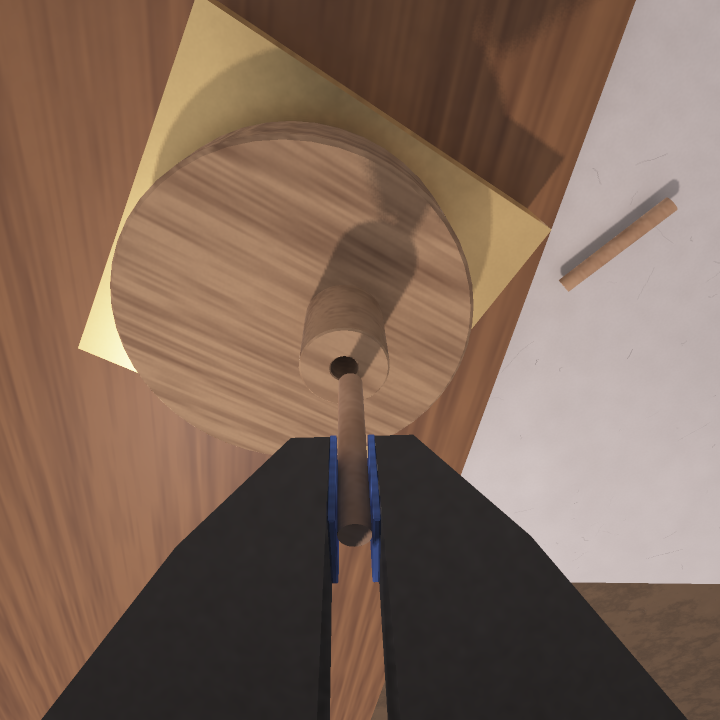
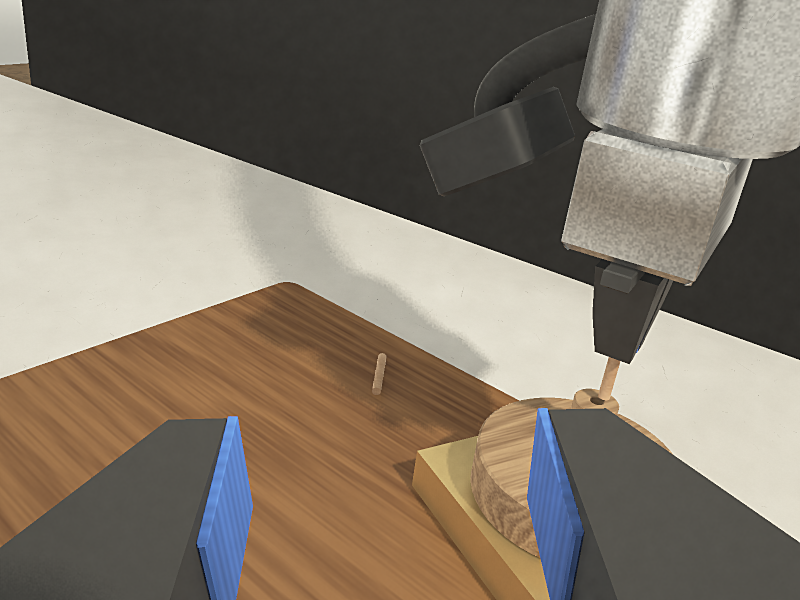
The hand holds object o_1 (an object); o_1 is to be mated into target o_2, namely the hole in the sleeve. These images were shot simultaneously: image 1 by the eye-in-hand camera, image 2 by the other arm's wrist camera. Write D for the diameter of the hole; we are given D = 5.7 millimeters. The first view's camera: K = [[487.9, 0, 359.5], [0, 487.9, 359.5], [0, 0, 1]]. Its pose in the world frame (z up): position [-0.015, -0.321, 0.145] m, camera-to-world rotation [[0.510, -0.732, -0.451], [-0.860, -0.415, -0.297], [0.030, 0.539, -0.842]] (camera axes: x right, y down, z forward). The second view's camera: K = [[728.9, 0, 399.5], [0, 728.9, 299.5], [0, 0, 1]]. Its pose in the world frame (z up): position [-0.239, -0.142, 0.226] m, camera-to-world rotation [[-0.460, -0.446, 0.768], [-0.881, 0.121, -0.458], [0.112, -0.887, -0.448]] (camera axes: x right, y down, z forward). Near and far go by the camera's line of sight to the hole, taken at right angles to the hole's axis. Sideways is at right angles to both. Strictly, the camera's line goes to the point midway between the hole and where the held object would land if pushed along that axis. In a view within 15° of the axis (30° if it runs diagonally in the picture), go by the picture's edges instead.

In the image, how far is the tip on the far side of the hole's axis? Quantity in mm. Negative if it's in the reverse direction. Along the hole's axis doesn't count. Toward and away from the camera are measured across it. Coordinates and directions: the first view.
2.1
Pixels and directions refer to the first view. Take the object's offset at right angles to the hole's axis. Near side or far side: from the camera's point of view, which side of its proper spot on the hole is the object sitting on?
Far side
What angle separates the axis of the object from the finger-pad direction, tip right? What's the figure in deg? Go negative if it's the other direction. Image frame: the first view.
-0.2
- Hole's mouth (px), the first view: (344, 368)
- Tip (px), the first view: (350, 383)
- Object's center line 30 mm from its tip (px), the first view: (353, 498)
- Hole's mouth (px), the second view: (596, 400)
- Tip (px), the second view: (603, 396)
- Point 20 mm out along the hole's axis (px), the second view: (608, 359)
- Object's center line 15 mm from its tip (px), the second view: (612, 366)
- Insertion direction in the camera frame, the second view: [-0.11, 0.89, 0.45]
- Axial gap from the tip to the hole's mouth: 2.2 mm
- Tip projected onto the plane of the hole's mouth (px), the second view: (602, 401)
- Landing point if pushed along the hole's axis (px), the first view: (350, 377)
